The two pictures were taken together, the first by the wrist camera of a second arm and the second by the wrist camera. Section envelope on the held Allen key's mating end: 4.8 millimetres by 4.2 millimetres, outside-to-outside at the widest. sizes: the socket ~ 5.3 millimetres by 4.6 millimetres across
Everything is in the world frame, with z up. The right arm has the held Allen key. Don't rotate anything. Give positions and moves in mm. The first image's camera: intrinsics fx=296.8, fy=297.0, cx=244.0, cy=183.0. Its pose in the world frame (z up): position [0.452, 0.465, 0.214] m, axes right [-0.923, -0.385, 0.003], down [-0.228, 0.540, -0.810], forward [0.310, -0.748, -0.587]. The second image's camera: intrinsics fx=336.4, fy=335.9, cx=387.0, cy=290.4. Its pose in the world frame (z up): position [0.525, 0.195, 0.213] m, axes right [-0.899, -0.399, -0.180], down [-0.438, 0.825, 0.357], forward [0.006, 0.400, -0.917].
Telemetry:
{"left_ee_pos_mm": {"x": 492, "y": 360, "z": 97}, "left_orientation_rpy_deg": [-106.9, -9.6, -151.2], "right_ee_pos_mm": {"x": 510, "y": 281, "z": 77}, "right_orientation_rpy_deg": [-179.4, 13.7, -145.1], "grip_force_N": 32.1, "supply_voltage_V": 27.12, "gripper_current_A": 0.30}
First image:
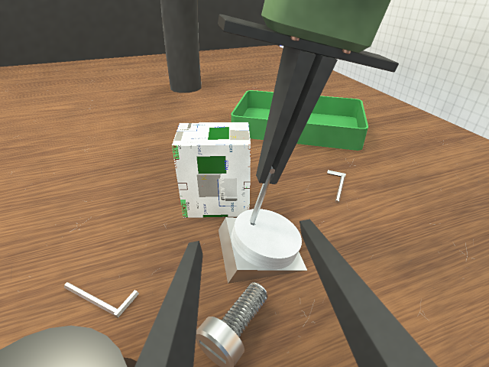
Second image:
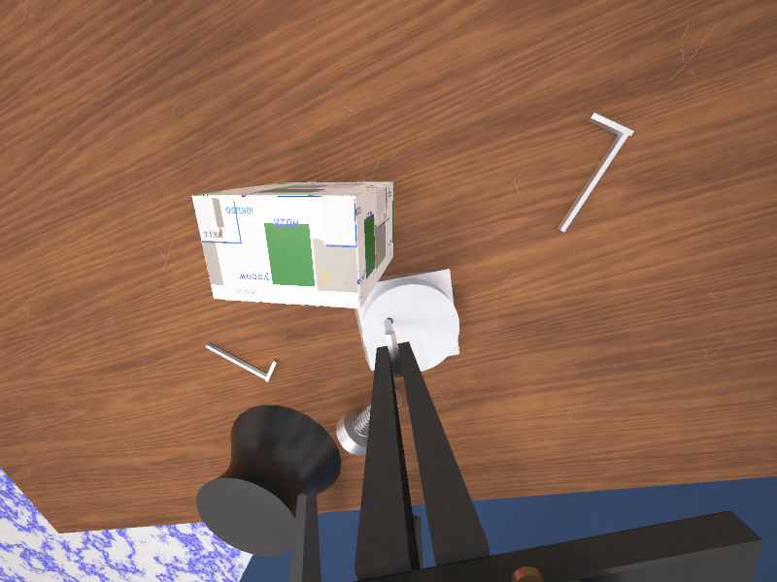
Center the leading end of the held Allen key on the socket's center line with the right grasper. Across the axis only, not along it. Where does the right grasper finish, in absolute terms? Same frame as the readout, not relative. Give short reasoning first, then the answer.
Now at {"x": 510, "y": 281, "z": 77}
Move by {"x": -1, "y": 0, "z": 0}
x: 510 - 1 = 509
y: 281 + 0 = 281
z: 77 + 0 = 77
Final answer: {"x": 509, "y": 281, "z": 77}
